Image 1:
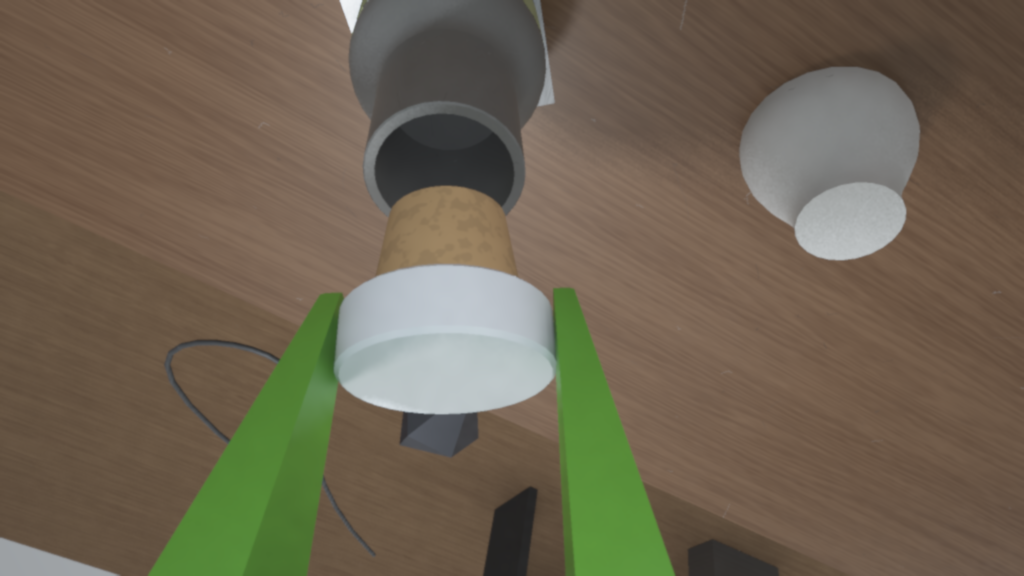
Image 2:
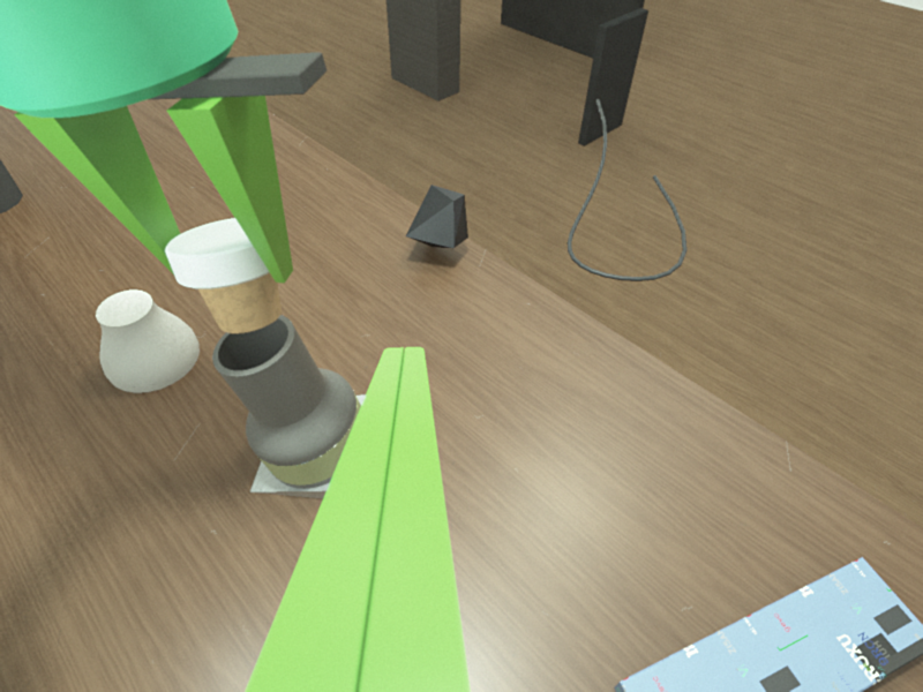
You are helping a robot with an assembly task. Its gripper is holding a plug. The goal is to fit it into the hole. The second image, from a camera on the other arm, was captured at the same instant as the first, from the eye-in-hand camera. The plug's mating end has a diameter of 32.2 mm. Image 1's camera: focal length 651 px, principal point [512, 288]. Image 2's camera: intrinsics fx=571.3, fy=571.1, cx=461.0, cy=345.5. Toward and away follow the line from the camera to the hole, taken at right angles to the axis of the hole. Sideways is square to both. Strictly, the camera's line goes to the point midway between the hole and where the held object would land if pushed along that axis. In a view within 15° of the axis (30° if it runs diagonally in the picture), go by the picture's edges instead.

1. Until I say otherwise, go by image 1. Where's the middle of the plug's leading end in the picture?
[447, 222]
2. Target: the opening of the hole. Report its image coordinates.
[445, 176]
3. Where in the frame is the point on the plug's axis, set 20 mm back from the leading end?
[447, 297]
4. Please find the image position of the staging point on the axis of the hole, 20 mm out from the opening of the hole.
[443, 229]
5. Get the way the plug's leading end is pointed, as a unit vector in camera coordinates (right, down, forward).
[-0.05, -0.87, 0.49]
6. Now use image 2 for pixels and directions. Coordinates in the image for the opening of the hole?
[253, 342]
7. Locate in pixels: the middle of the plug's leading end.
[250, 317]
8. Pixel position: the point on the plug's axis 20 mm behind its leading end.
[236, 276]
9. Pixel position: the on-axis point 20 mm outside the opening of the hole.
[231, 310]
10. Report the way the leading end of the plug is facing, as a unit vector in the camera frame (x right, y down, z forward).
[0.10, 0.85, 0.51]
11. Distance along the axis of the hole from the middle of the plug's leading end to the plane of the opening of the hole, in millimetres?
9 mm
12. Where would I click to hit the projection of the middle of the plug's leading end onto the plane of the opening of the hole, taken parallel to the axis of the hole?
[259, 331]
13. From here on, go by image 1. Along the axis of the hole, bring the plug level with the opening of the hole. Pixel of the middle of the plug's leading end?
[448, 199]
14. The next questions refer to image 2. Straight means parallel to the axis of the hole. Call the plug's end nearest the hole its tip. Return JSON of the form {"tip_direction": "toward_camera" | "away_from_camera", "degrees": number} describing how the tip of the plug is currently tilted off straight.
{"tip_direction": "toward_camera", "degrees": 10}
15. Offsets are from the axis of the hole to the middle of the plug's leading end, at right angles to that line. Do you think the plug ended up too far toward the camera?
No
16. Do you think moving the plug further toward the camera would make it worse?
No
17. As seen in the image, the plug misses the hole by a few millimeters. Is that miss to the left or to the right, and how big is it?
To the right, 5 mm
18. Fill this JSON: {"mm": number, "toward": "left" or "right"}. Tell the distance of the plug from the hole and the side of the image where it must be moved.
{"mm": 5, "toward": "left"}
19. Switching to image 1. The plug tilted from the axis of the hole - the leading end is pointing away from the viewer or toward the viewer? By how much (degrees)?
16° toward
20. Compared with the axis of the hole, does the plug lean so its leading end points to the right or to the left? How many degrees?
1° left
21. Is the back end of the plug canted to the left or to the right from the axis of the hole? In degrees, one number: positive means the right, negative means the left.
1
